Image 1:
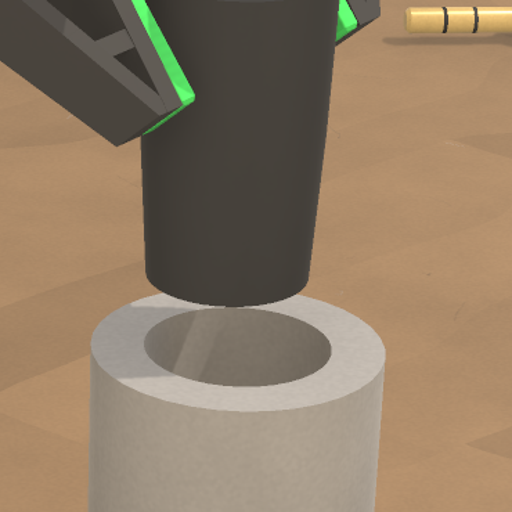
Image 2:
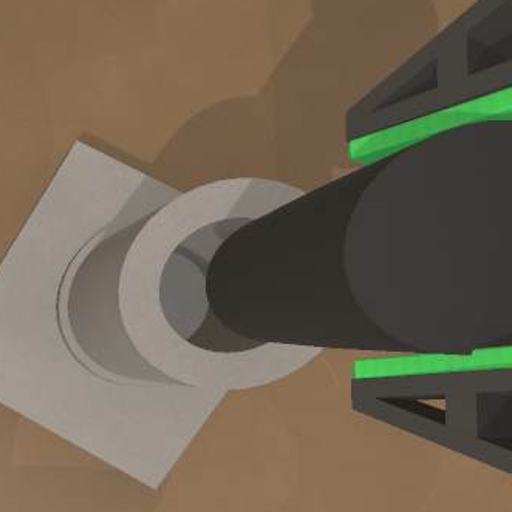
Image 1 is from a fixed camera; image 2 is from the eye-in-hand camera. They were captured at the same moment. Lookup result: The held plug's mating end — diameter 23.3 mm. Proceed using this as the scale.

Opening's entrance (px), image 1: (237, 345)
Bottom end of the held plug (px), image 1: (226, 273)
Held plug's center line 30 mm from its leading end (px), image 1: (236, 49)
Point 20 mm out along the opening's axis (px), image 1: (243, 201)
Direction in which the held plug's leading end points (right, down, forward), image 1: [-0.01, 0.91, 0.42]
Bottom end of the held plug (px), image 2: (275, 279)
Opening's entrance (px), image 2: (232, 285)
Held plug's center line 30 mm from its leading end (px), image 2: (409, 253)
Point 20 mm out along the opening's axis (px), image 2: (296, 273)
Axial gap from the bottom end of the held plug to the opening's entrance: 9.3 mm
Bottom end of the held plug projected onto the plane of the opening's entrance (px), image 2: (247, 284)
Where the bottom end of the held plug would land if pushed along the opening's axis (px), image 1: (224, 339)
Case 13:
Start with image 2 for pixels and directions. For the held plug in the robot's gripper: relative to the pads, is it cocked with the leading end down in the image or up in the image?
Up
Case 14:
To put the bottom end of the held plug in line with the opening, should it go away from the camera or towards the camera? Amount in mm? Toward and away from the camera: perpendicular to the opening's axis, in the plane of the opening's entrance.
Towards, 2.4 mm
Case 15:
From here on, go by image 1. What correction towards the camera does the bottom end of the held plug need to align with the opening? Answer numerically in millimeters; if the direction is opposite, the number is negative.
1.6
